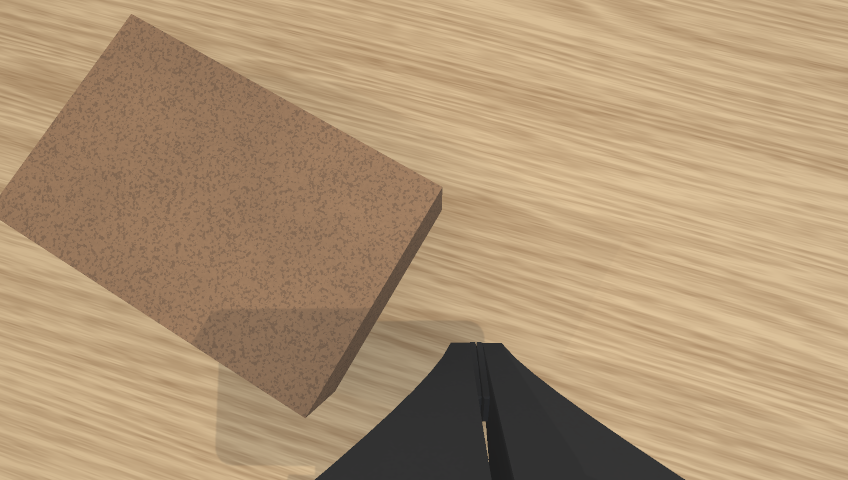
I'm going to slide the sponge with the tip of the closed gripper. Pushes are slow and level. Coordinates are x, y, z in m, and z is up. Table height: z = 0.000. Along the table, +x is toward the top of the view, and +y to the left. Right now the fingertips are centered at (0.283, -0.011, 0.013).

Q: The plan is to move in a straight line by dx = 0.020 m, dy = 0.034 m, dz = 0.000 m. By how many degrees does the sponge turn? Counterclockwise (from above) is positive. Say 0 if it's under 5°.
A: 0

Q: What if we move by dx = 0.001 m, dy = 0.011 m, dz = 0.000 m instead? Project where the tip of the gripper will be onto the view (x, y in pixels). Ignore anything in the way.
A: (436, 348)

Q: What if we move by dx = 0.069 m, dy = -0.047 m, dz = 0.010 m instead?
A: (650, 96)

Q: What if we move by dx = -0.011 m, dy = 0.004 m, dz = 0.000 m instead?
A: (462, 393)
